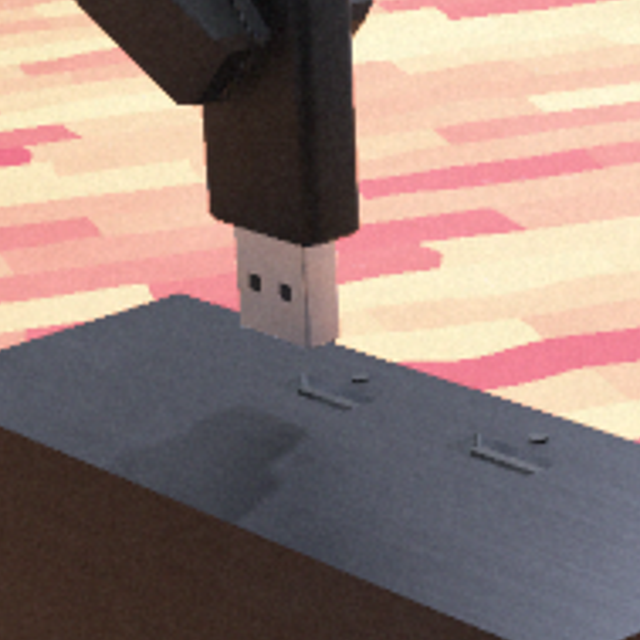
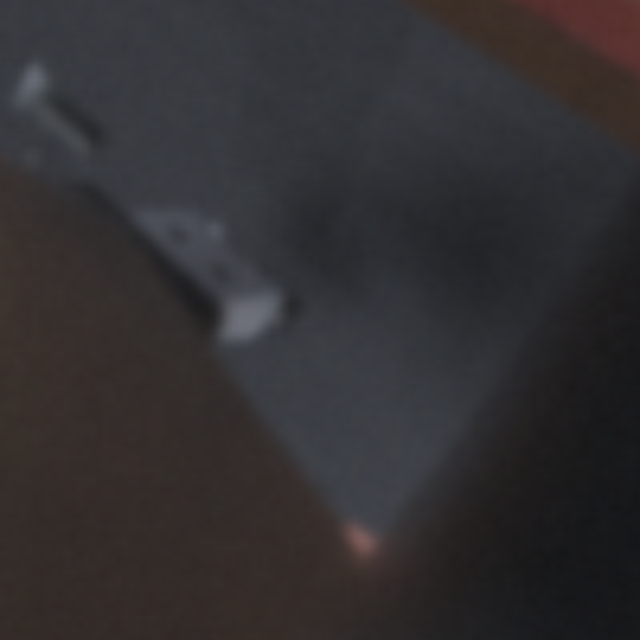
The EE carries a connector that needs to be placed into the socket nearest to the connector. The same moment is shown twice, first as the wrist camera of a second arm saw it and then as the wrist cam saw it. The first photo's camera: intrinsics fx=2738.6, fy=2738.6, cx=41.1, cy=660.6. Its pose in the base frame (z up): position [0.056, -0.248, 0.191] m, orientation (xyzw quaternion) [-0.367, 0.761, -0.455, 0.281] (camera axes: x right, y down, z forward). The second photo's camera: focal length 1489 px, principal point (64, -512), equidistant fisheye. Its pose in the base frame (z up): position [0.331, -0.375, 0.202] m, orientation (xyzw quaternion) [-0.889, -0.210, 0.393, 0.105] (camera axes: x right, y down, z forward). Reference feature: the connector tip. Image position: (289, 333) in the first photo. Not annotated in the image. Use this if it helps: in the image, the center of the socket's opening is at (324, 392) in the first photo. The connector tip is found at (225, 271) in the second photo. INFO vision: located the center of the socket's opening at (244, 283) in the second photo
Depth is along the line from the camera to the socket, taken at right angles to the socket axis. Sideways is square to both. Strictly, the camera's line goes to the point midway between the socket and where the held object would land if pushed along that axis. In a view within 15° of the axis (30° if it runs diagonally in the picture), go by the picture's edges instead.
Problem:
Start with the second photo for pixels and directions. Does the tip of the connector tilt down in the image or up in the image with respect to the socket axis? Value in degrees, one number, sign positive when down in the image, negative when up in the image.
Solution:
0

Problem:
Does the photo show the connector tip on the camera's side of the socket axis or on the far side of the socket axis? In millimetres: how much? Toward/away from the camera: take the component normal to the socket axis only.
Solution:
camera's side, 3.2 mm

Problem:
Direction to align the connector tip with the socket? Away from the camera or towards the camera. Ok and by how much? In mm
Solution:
away, 3.2 mm

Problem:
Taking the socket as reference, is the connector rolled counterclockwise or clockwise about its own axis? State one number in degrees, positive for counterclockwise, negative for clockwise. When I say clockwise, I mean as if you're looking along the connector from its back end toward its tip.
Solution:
-1
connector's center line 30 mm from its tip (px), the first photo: (273, 55)
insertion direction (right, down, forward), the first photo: [0.09, 0.90, 0.43]
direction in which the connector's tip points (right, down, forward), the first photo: [0.09, 0.90, 0.43]
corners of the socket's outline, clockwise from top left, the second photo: (211, 224), (304, 303), (278, 344), (187, 264)
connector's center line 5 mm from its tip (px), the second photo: (190, 274)
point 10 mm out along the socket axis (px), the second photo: (177, 290)
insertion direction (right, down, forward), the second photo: [0.65, 0.35, 0.67]
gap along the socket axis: 7.3 mm
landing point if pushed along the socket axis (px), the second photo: (273, 266)
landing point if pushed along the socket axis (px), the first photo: (293, 397)
